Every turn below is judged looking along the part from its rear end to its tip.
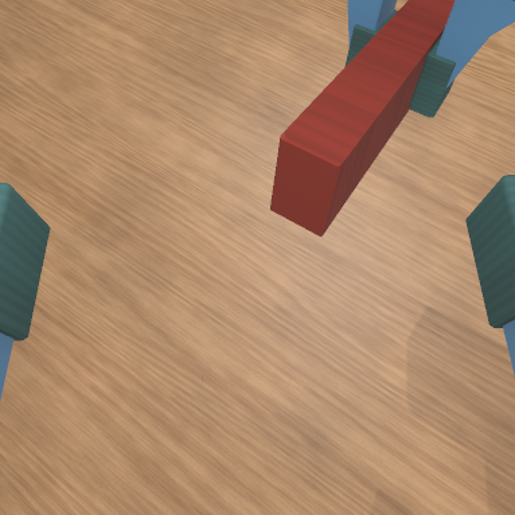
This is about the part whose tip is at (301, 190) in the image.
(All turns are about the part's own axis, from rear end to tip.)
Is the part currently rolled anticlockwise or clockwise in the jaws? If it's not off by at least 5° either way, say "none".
none

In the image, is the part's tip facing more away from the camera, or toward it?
toward
